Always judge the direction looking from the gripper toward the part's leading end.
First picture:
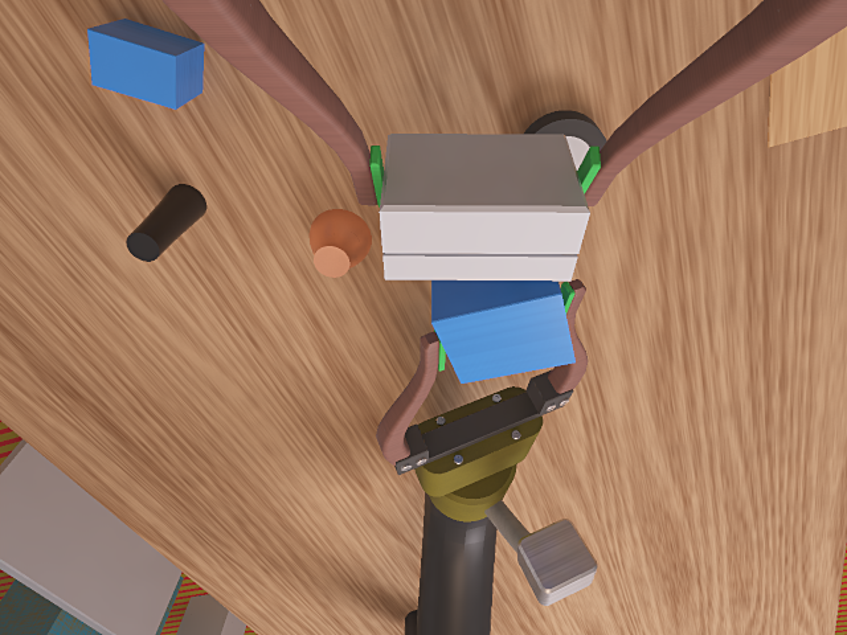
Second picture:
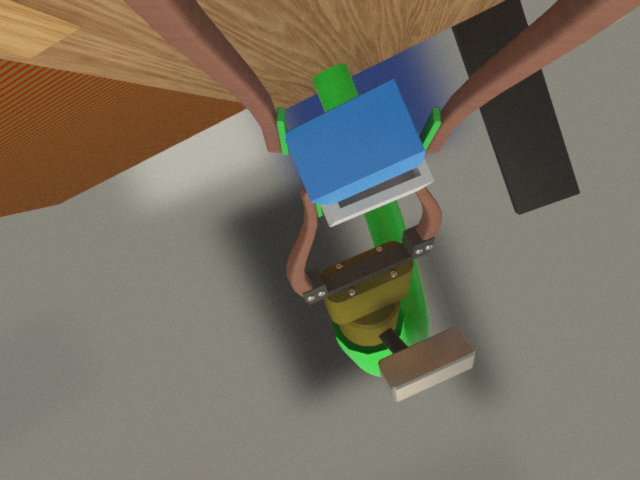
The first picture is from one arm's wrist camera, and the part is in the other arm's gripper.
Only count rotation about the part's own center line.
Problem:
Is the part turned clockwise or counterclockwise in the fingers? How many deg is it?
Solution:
23° counterclockwise
